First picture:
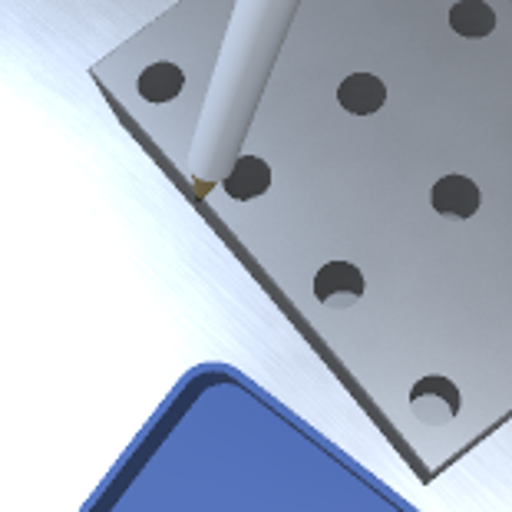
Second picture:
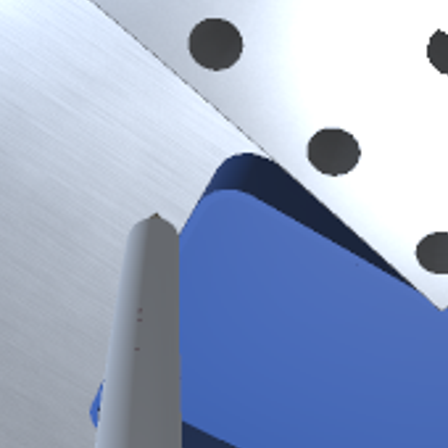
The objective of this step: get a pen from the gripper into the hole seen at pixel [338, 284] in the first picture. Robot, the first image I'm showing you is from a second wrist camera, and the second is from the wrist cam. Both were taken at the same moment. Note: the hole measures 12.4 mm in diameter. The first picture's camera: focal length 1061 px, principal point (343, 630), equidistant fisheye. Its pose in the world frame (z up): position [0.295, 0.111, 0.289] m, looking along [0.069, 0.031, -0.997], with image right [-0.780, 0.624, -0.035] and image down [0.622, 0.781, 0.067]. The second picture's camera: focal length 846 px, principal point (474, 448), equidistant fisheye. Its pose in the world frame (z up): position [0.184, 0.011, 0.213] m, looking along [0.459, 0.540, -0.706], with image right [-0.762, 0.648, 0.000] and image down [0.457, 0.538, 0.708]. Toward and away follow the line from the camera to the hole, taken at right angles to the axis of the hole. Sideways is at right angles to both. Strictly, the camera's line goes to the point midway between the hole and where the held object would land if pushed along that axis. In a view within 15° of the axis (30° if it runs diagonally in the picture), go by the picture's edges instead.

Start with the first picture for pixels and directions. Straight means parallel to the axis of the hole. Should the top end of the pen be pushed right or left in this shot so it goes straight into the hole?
Left.
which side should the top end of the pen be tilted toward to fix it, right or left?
left
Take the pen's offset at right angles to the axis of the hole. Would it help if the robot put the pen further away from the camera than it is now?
No
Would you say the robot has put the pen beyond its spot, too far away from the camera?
Yes
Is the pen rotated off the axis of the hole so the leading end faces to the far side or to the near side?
near side
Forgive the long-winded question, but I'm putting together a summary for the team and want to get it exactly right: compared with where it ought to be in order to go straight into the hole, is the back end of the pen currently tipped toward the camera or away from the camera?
Away
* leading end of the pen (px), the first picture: (197, 201)
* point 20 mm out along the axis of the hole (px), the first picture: (335, 262)
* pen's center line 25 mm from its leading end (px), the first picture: (218, 139)
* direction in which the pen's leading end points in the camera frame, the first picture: [-0.28, 0.11, 0.95]
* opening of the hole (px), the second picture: (333, 152)
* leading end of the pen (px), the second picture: (156, 215)
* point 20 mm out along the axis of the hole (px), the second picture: (320, 192)
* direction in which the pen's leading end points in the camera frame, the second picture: [-0.31, -0.54, 0.79]
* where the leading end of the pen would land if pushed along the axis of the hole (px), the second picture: (209, 128)
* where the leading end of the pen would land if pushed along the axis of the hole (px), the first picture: (224, 254)
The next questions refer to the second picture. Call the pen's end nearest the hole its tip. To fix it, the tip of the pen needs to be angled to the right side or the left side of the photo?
It needs to be angled to the right side.
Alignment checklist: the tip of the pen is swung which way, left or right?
left
